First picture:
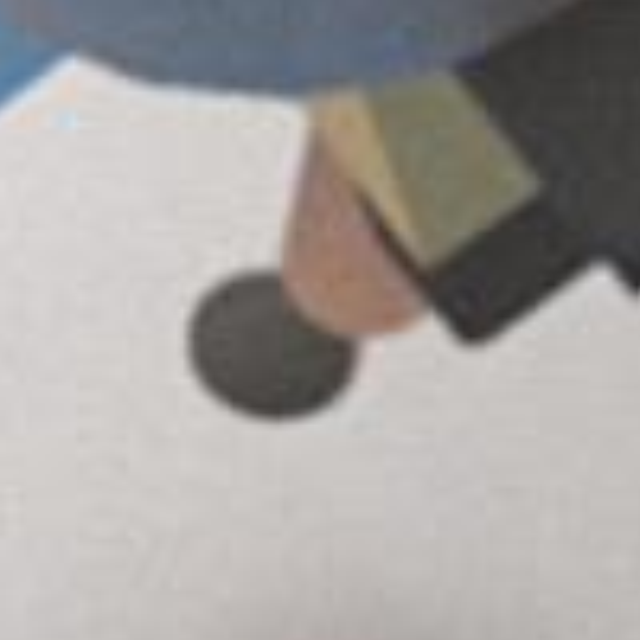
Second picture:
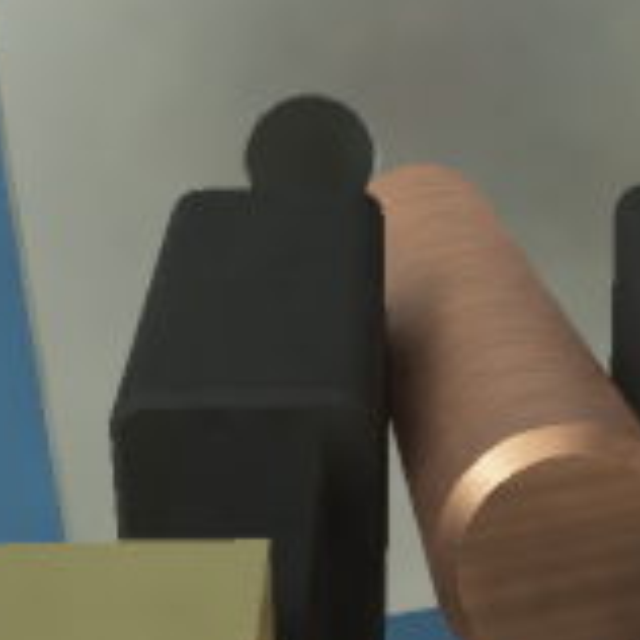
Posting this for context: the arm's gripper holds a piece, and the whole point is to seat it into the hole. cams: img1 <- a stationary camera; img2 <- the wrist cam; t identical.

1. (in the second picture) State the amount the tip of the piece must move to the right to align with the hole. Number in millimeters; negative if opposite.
-8.5
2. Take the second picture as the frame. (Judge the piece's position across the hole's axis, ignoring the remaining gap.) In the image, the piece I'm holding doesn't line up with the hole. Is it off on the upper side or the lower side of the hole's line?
lower
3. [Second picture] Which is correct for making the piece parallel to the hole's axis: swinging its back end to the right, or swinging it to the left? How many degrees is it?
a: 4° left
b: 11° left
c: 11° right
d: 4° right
a
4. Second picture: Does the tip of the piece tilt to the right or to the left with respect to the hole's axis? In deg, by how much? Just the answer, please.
4° left
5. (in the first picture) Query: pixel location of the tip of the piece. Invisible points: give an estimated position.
(363, 265)
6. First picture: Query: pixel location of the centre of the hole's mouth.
(274, 343)
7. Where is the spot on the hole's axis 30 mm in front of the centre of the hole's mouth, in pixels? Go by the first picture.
(308, 117)
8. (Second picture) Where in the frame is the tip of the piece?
(420, 236)
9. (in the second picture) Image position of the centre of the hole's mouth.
(310, 160)
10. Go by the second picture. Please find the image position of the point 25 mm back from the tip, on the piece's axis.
(465, 335)
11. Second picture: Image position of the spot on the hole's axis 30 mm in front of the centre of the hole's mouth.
(299, 238)
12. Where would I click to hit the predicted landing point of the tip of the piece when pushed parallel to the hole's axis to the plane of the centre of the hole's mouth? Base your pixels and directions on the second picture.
(409, 172)
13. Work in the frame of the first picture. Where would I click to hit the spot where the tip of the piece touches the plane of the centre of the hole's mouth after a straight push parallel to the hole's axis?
(332, 448)
